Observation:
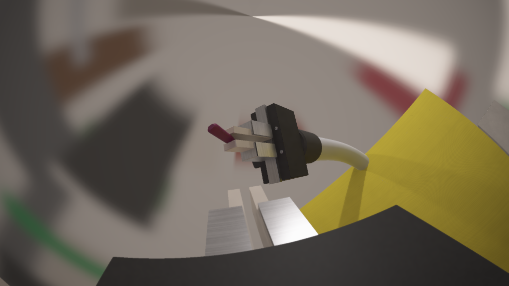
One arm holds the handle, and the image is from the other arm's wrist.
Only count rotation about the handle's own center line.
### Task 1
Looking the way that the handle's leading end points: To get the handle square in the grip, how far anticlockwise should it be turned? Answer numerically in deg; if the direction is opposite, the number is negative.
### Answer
25
